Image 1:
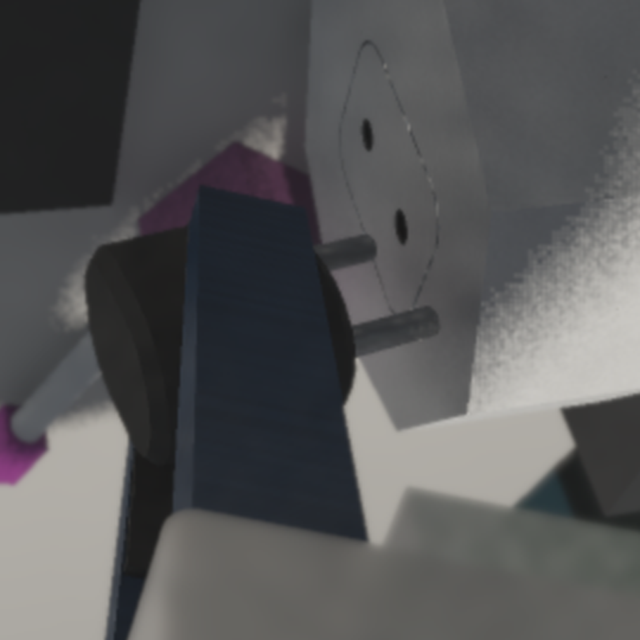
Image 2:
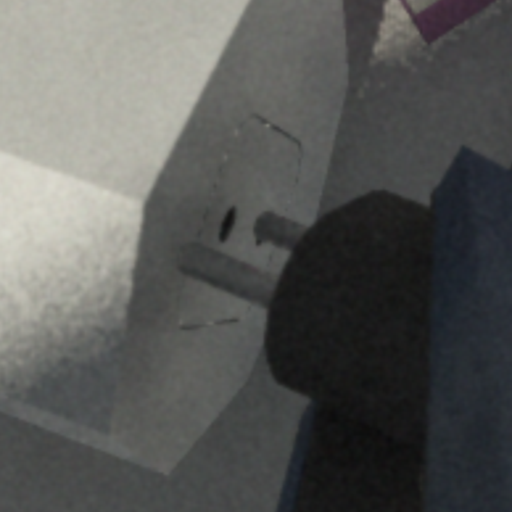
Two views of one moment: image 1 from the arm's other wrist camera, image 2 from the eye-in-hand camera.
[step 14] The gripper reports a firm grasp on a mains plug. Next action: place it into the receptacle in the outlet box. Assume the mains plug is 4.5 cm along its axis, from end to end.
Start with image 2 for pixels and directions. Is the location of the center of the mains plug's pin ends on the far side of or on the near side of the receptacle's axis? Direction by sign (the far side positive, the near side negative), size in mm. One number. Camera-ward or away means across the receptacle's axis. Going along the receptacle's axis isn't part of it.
-20.0
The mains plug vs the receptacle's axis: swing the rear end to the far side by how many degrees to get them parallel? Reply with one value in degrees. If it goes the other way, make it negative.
8.7
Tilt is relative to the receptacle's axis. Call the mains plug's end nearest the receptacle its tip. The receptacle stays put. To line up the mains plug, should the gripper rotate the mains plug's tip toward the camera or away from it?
Rotate the tip 8.7° toward the camera.
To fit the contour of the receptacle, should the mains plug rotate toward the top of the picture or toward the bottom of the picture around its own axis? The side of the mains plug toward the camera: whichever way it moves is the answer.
up
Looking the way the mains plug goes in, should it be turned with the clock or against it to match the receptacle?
With it
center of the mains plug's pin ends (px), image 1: [401, 281]
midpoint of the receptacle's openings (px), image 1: [383, 179]
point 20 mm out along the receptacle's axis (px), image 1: [265, 192]
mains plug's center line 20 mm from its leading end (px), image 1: [281, 312]
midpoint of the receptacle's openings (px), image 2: [246, 227]
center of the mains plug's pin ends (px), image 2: [224, 238]
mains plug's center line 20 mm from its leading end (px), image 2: [352, 291]
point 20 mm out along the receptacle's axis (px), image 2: [363, 269]
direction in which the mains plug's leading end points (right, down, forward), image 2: [-0.90, -0.37, 0.25]
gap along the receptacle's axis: 3.6 mm
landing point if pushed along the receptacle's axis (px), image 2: [200, 230]
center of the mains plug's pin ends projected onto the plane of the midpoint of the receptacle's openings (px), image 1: [423, 278]
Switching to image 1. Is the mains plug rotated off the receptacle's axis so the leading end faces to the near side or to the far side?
far side
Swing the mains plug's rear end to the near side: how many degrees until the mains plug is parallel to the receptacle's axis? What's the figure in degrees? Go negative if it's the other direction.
-6.6
